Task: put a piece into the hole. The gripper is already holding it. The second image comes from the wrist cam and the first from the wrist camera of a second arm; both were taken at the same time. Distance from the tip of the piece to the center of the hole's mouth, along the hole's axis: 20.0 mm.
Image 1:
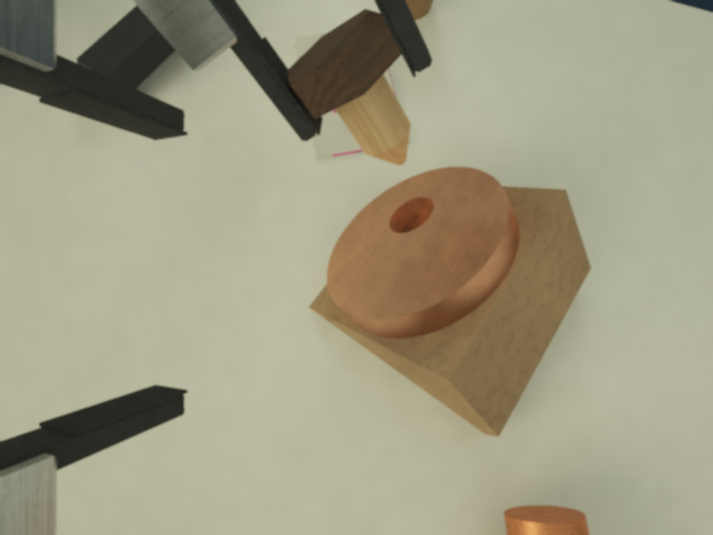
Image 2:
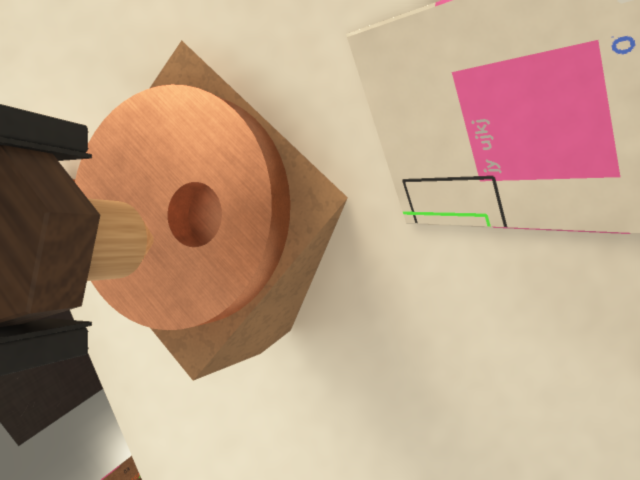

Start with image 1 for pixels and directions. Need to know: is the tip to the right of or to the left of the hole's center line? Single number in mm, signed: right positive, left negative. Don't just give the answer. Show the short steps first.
Tip at [401, 161], hole at [410, 214]
Gap along the axis ≈ 20.0 mm
Pushed straight in, it lands at [427, 204]
Its miss has a component of 19.7 px right
Scale that way ≈ 2.84 px/mm
Offset = 19.7 / 2.84 = 6.9 mm
Final answer: 6.9
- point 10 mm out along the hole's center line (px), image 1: [397, 194]
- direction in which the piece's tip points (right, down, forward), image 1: [0.53, 0.62, 0.58]
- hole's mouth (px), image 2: [194, 214]
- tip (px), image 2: [147, 239]
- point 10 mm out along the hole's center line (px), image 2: [170, 212]
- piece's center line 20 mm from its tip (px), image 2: [80, 239]
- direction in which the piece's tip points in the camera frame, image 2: [0.39, 0.00, 0.92]
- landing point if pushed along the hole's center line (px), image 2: [197, 239]
